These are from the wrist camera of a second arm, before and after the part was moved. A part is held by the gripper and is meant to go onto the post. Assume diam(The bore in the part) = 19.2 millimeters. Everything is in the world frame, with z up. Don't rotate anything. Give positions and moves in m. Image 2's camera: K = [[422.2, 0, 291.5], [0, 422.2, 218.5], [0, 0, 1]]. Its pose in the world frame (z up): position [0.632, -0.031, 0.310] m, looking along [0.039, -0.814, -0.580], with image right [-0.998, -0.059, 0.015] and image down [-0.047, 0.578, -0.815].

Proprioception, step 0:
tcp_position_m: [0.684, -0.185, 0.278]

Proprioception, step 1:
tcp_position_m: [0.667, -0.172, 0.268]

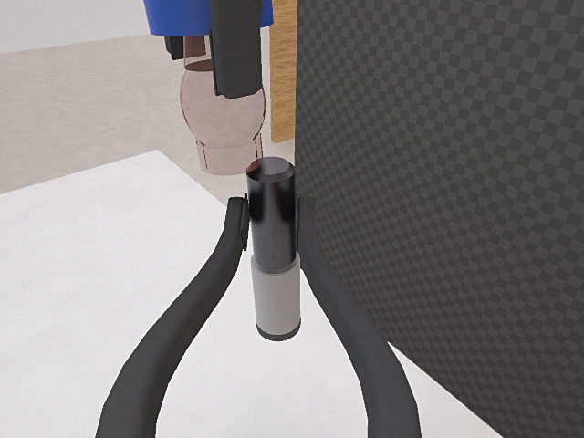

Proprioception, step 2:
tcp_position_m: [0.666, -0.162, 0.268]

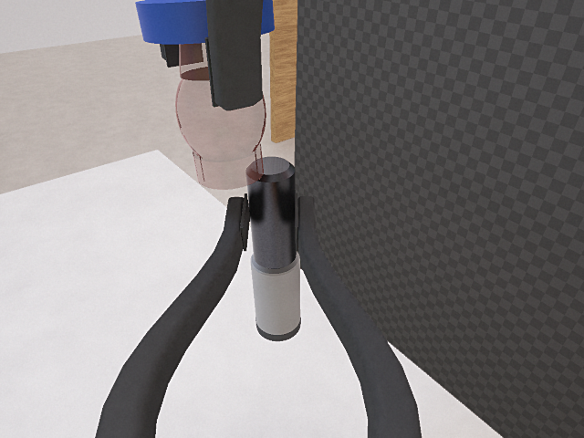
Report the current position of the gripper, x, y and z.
[0.666, -0.162, 0.268]
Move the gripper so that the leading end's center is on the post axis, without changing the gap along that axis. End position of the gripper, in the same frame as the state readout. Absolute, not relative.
[0.653, -0.172, 0.268]
